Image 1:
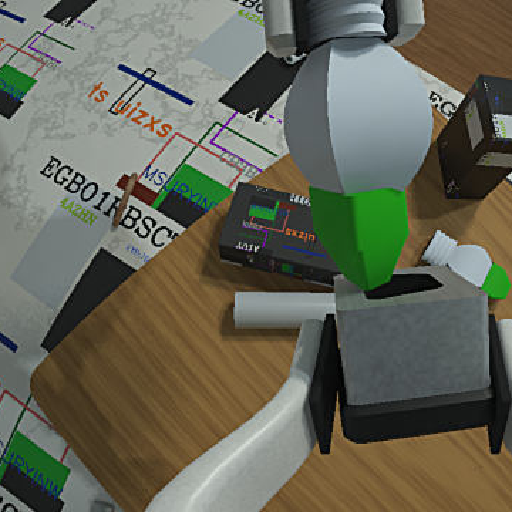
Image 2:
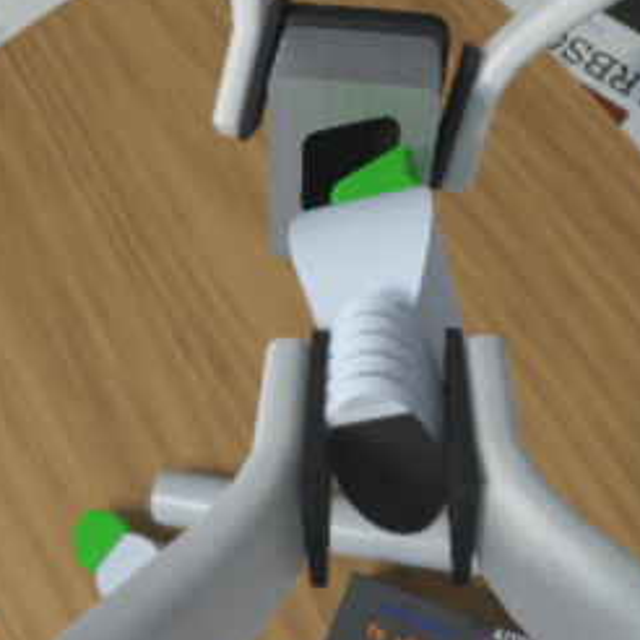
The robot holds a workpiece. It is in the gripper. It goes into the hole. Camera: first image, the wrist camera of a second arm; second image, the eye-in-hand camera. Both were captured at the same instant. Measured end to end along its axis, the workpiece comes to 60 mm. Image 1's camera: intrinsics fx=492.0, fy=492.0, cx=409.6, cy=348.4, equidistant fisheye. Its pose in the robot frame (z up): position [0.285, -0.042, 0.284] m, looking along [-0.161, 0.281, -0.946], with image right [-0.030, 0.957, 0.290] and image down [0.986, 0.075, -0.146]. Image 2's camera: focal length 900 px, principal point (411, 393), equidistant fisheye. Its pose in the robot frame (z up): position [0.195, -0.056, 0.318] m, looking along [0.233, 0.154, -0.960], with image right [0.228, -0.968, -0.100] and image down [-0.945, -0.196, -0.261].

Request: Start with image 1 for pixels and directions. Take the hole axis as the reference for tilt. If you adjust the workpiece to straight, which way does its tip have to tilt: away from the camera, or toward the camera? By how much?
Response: Toward the camera, 9 degrees
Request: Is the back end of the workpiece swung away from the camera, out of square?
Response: No
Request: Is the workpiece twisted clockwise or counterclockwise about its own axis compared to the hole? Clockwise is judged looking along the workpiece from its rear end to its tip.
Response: Counterclockwise
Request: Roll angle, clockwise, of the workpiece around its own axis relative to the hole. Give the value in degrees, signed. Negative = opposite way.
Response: -19
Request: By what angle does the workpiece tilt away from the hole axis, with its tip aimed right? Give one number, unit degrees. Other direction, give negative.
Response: 1
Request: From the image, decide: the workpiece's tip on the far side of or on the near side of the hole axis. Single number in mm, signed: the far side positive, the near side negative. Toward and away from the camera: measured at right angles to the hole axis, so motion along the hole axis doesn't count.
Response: 0.0
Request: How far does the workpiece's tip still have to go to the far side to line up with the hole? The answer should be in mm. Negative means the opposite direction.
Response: 0.0
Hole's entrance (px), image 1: (399, 283)
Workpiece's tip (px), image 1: (368, 279)
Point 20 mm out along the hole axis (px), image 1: (391, 180)
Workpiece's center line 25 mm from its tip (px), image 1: (353, 151)
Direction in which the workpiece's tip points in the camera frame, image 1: [0.08, 0.89, 0.46]
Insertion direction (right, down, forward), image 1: [0.07, 0.95, 0.32]
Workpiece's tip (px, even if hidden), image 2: (385, 189)
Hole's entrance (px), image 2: (348, 178)
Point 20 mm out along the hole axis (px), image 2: (337, 263)
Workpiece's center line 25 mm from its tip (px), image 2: (386, 279)
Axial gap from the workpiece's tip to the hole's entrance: 1.2 mm
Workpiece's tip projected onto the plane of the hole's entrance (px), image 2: (385, 184)
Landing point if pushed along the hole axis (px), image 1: (369, 285)
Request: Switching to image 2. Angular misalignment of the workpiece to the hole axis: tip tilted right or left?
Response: Left
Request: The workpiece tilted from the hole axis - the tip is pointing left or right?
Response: Left
